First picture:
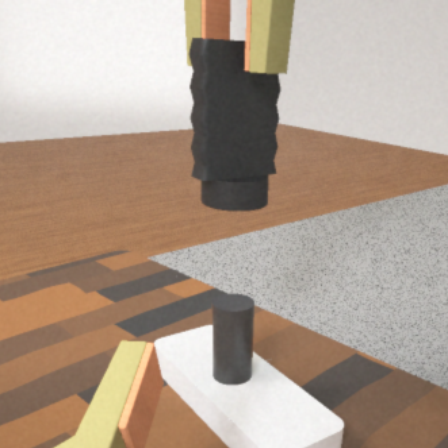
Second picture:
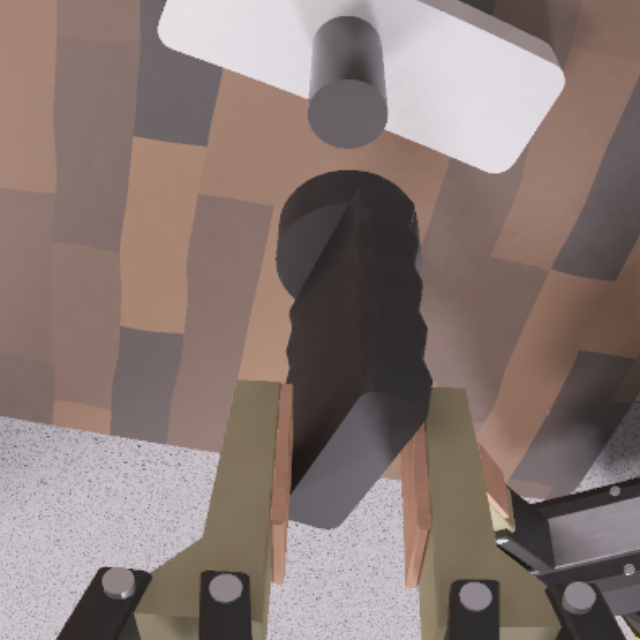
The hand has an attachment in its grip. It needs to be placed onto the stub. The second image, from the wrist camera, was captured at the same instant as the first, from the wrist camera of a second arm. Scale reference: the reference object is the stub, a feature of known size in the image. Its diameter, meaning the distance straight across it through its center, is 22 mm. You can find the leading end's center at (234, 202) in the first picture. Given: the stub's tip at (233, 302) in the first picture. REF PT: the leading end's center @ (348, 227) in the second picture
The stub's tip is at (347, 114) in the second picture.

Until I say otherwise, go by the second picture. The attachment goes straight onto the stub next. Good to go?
Yes. It's lined up and straight, so push it straight on.
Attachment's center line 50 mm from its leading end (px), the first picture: (236, 87)
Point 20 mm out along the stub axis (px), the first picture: (233, 266)
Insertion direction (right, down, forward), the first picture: [-0.05, 0.89, 0.46]
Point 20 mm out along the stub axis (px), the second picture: (348, 152)
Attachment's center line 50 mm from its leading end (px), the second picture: (349, 389)
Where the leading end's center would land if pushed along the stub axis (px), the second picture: (347, 114)
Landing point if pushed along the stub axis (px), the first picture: (233, 302)
